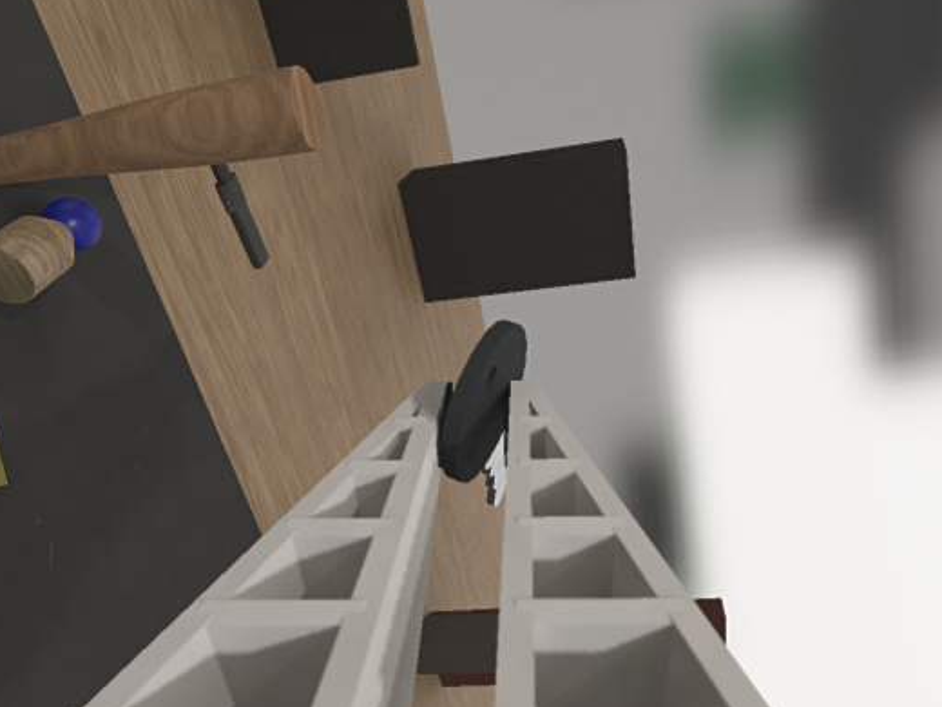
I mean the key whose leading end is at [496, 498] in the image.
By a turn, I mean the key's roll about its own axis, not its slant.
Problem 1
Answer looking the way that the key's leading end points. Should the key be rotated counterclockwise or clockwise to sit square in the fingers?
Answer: counterclockwise
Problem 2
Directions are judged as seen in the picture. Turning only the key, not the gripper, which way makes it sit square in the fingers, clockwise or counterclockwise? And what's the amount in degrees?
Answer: counterclockwise, 24 degrees
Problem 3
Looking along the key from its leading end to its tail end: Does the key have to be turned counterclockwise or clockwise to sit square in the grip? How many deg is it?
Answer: clockwise, 24 degrees
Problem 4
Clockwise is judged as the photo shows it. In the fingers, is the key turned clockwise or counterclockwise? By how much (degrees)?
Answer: clockwise, 24 degrees
